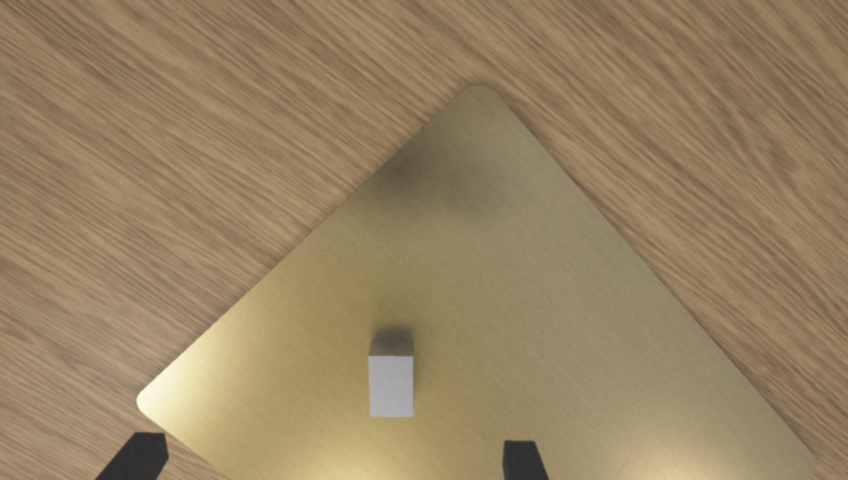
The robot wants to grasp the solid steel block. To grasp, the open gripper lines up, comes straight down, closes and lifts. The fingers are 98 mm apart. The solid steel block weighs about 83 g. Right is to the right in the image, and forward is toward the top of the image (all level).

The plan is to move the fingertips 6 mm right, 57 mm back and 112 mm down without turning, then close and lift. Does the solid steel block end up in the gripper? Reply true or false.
true
